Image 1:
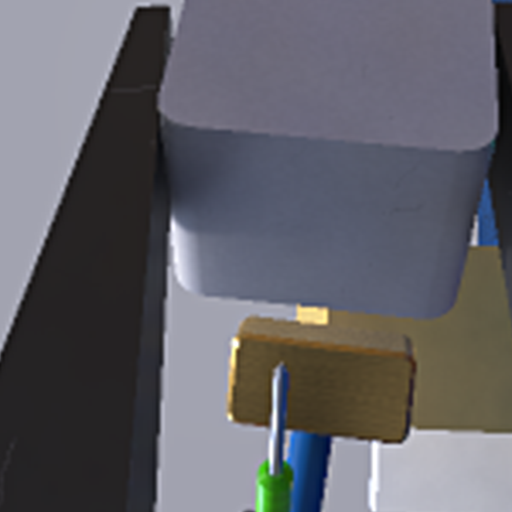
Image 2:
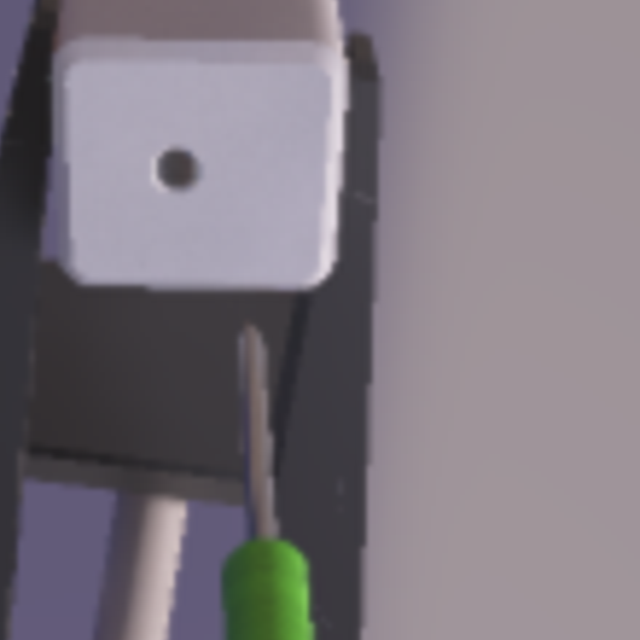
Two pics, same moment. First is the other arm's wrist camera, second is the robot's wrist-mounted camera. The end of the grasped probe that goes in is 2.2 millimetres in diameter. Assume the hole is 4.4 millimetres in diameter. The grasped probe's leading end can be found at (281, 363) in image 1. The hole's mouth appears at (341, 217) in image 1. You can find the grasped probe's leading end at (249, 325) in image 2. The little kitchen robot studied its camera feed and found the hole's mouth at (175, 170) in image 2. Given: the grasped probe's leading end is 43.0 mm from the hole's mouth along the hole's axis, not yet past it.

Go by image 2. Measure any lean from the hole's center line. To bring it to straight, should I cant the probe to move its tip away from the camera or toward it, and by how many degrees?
Tip away from the camera, 2°

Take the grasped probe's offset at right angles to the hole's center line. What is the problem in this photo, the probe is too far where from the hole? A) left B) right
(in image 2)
B

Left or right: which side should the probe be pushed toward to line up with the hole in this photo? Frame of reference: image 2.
left

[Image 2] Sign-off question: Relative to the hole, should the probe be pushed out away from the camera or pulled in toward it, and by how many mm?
Out away from the camera, 5 mm

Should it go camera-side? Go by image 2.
No.

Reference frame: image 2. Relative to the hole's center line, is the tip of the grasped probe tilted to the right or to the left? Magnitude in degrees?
1° left
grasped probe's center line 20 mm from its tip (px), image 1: (278, 429)
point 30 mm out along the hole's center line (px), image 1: (329, 351)
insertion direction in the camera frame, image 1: [-0.01, -0.70, -0.71]
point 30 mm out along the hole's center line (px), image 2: (173, 305)
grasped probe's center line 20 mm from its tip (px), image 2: (256, 453)
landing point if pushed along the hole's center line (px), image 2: (241, 125)
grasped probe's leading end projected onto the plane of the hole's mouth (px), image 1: (287, 180)

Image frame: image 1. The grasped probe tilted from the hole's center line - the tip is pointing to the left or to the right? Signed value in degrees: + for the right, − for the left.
1

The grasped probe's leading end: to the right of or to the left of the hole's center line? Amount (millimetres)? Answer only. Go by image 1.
7 mm left
